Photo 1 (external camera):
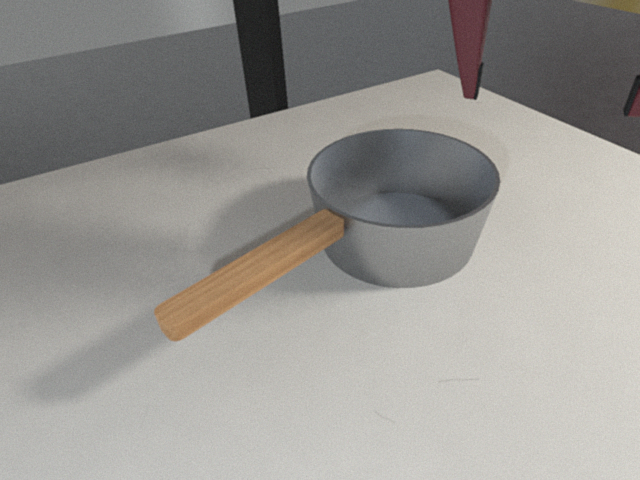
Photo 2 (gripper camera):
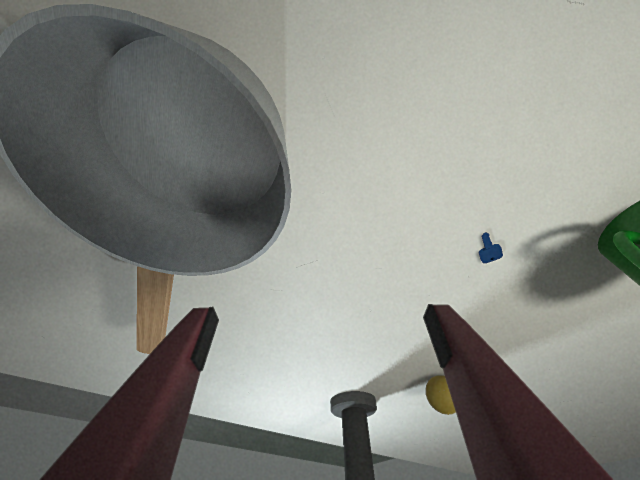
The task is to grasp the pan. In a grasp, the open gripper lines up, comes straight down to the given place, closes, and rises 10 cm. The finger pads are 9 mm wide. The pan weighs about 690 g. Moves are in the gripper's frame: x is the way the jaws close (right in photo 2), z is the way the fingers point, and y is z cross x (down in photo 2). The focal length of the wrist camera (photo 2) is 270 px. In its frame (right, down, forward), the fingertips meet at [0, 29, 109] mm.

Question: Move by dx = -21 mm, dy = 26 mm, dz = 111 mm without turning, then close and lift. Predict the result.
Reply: It swings in the fingers, since they grip too far from its center of mass.

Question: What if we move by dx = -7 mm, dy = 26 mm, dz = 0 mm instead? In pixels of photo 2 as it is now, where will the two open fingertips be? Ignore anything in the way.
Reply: [216, 345] and [397, 343]

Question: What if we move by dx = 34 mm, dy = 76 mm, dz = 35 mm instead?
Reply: [309, 334] and [432, 333]

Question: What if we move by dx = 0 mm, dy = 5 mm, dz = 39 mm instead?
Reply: [240, 256] and [400, 254]

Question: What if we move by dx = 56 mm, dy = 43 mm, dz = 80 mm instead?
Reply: [339, 254] and [454, 252]

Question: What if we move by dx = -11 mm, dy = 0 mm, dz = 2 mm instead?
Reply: [191, 308] and [396, 305]

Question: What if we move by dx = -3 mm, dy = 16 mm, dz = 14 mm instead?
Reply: [226, 308] and [401, 305]

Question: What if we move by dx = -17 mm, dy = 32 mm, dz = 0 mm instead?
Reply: [199, 353] and [374, 351]

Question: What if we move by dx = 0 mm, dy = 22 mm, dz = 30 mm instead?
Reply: [243, 290] and [398, 288]
